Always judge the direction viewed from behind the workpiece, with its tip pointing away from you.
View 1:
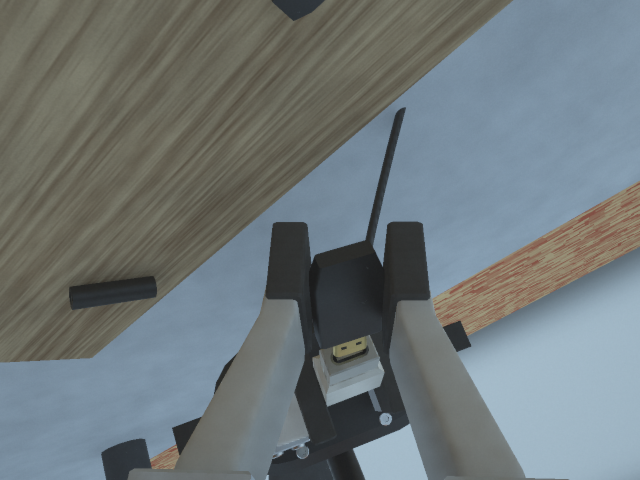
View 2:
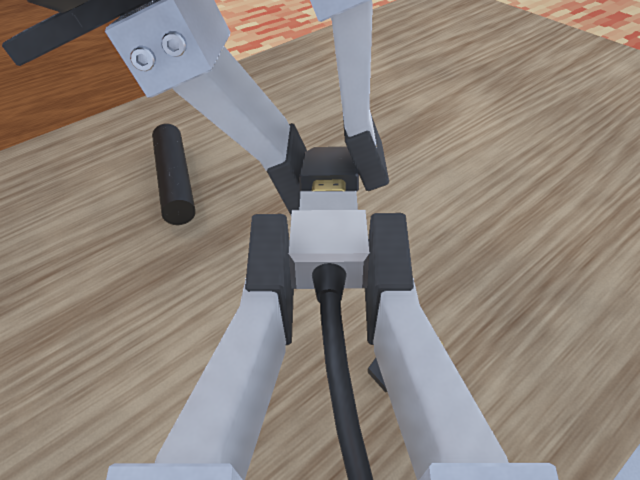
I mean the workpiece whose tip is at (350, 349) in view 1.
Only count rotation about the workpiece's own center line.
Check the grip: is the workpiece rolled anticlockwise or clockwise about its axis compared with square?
anticlockwise

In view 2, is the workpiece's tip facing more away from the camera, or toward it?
toward

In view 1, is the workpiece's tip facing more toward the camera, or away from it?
away
